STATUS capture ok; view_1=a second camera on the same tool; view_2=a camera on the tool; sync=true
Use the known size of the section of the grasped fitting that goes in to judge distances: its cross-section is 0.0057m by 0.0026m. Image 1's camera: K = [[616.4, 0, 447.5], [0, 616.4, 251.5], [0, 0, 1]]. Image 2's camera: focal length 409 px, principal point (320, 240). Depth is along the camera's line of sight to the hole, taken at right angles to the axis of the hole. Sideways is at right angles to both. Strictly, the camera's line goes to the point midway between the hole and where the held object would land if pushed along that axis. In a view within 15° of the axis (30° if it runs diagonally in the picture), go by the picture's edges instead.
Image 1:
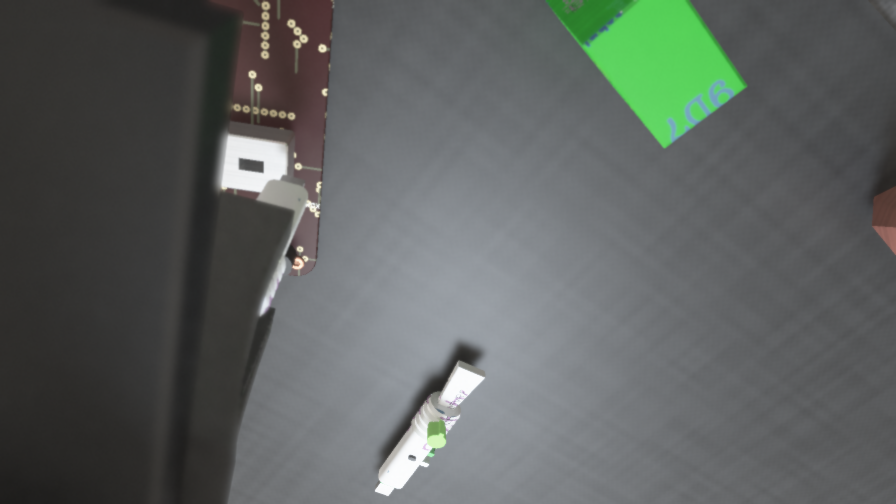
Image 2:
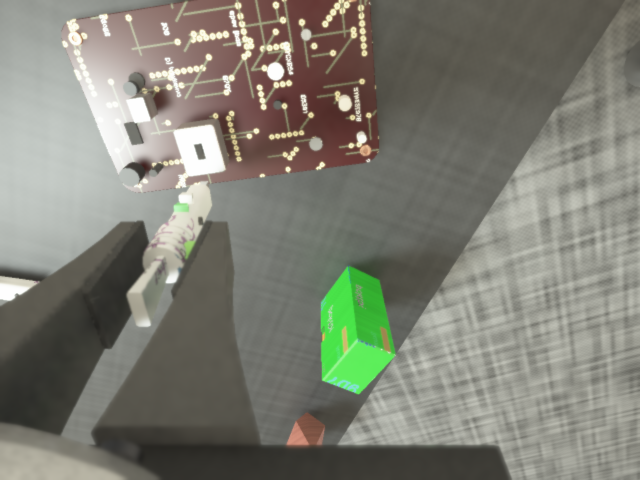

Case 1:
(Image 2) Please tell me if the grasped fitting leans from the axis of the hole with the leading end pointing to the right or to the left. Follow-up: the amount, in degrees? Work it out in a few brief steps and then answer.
Leading end at (205, 188)
50 mm back along its center line: (163, 264)
If it were straight, that would be at (163, 264)
The difference has a component of 0.6 px to the right
At about 3.73 px/mm, that's 0.6 / 3.73 = 0.2 mm
Its rear end leans asin(0.2 / 50) = 0° that way
Answer: 0°
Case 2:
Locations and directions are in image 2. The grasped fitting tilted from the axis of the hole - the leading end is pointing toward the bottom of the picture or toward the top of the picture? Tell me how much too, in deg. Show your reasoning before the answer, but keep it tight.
Leading end at (205, 188)
50 mm back along its center line: (163, 264)
If it were straight, that would be at (163, 264)
The difference has a component of 0.0 px toward the top of the picture
At about 3.15 px/mm, that's 0.0 / 3.15 = 0.0 mm
Its rear end leans asin(0.0 / 50) = 0° that way
Answer: 0°
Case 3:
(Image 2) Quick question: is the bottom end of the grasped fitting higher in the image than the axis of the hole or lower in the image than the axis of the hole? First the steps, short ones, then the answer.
Leading end at (205, 188), hole at (199, 151)
Gap along the axis ≈ 6.2 mm
Pushed straight in, it lands at (209, 181)
Its miss has a component of 30.0 px toward the bottom of the picture
Scale that way ≈ 2.53 px/mm
Offset = 30.0 / 2.53 = 11.9 mm
Answer: Lower
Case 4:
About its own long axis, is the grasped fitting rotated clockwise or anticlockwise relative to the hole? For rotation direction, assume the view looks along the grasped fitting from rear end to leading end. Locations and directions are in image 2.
Clockwise
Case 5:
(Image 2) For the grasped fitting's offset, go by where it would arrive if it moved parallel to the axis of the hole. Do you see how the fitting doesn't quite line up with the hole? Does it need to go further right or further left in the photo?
It needs to go further left.
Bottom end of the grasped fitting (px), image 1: (293, 181)
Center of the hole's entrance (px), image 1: (251, 165)
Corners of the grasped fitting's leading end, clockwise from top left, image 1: (282, 173), (305, 180), (303, 189), (281, 183)
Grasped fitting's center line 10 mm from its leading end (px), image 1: (284, 199)
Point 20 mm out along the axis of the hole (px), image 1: (227, 199)
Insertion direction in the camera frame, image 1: [0.00, -0.51, 0.86]
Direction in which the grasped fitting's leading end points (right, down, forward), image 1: [0.00, -0.51, 0.86]
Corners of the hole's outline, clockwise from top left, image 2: (192, 144), (201, 142), (206, 159), (197, 160)
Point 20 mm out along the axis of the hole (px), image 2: (185, 172)
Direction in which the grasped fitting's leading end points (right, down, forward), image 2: [-0.01, -0.52, 0.85]
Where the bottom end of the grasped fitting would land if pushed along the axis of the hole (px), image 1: (298, 171)
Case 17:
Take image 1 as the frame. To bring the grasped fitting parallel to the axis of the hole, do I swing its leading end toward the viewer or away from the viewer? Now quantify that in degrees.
0°
